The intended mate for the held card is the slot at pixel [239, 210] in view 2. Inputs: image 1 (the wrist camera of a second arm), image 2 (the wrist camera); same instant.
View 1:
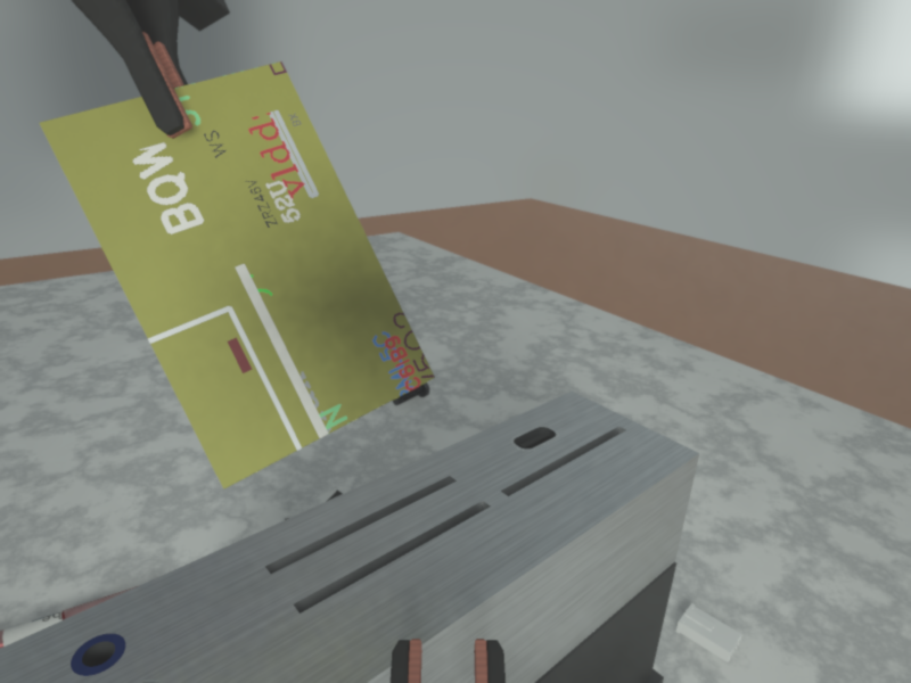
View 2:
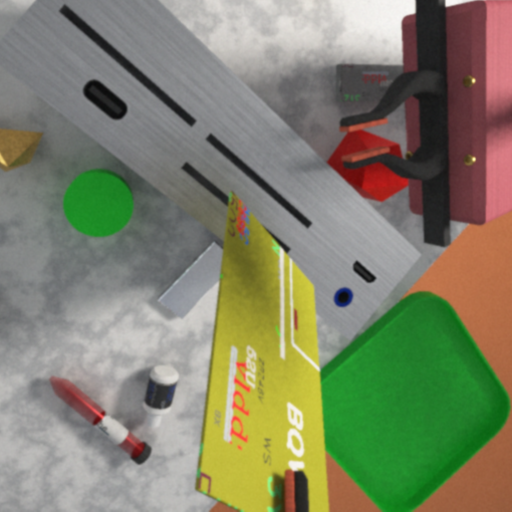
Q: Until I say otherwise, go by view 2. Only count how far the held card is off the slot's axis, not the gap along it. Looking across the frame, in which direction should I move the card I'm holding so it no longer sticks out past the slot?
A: To the left.

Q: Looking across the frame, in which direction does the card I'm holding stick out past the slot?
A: To the right.

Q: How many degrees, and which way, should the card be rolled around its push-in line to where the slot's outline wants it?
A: 12° counterclockwise.

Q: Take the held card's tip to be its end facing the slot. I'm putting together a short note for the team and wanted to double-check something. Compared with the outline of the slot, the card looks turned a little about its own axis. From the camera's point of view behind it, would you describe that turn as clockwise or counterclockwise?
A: Clockwise

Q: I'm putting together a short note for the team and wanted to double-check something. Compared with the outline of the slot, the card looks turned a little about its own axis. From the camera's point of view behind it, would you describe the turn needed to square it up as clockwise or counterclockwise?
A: Counterclockwise

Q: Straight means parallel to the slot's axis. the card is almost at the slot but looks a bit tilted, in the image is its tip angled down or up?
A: its tip is angled up.

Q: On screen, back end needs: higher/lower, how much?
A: Higher, 30°

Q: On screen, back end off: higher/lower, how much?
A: Lower, 30°

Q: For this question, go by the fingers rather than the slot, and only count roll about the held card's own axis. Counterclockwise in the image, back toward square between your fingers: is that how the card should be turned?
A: No

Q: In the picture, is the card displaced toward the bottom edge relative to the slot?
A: Yes

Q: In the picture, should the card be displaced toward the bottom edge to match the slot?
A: No

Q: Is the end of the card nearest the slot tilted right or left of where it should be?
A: right
